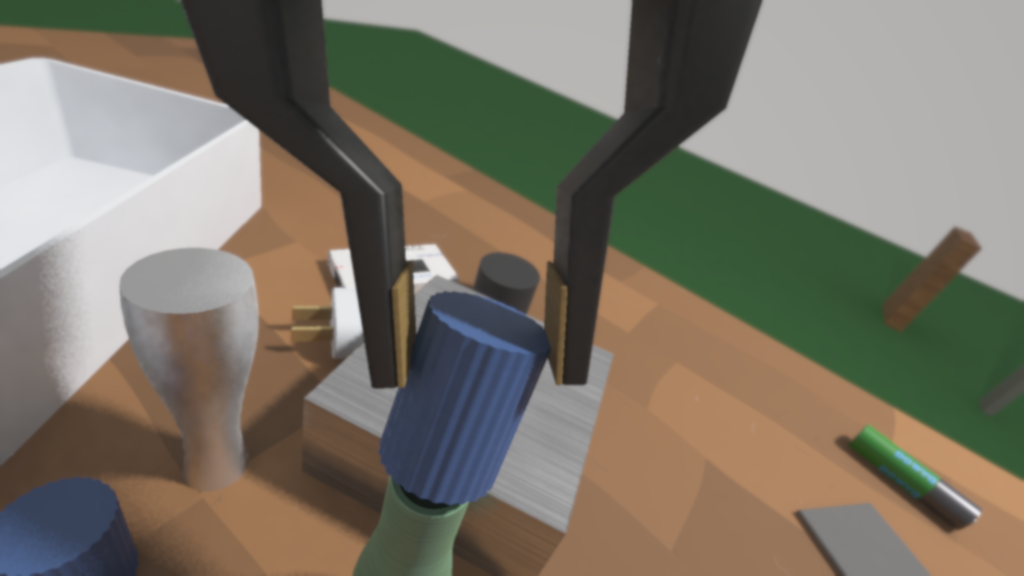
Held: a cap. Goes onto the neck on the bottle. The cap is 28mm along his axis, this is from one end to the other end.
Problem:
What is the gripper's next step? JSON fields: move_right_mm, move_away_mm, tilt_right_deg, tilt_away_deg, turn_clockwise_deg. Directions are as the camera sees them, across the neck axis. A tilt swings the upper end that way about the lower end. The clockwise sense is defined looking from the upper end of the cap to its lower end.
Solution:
{"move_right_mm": 0.0, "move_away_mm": -1.2, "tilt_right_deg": -4, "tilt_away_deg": -18, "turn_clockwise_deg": 0}

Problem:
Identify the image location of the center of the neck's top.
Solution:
x=433, y=475

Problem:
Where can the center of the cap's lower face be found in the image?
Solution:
x=438, y=457

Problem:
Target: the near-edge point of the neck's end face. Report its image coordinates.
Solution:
x=421, y=515

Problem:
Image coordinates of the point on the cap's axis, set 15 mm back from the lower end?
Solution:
x=466, y=386

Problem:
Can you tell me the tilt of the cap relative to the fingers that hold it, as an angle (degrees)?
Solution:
20

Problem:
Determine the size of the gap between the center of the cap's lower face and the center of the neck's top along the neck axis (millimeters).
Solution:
3.6

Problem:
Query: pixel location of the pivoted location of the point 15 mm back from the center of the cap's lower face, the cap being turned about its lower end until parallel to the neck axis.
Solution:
x=455, y=402

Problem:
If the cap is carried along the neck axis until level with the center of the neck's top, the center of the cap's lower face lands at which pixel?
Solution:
x=435, y=469
